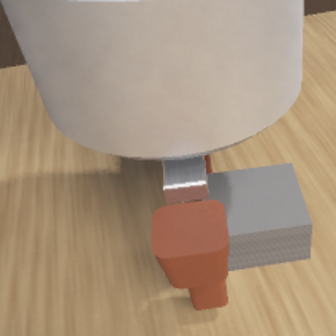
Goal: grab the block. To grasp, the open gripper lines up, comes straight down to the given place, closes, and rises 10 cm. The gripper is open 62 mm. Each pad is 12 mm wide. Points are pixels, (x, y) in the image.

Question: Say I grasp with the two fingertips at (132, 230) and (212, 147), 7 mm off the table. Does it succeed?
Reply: No
